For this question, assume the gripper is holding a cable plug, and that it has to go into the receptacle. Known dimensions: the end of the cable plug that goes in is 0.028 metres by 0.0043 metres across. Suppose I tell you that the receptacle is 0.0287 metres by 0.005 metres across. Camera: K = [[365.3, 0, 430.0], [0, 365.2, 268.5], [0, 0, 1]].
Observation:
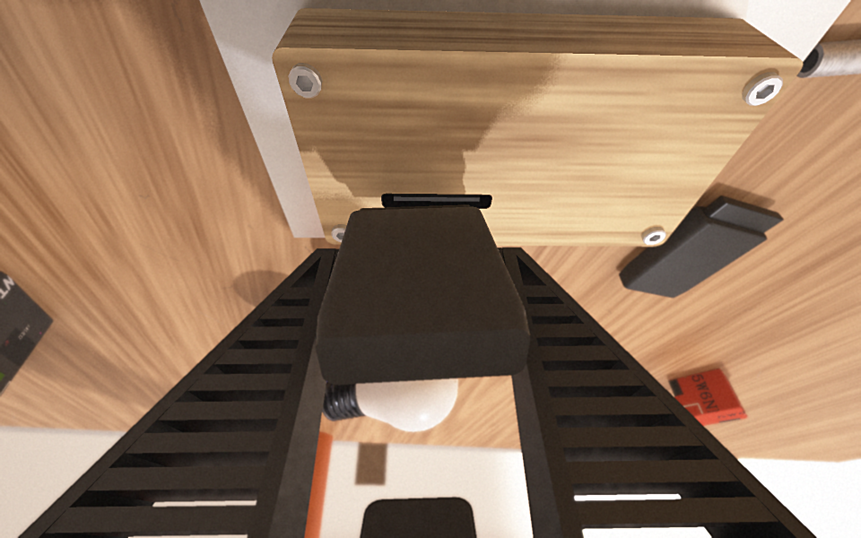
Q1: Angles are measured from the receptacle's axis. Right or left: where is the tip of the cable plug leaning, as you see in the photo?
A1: left
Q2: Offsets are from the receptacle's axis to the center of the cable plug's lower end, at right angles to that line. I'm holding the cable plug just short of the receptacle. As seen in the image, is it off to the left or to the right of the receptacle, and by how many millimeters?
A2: To the left, 5 mm
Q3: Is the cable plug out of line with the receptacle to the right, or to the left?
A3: left
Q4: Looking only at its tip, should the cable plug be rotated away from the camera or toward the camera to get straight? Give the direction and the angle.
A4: Toward the camera, 20°
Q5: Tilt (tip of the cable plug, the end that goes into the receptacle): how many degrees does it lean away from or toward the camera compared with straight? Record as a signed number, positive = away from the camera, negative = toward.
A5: 20°
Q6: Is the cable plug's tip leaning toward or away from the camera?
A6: It's leaning away from the camera.
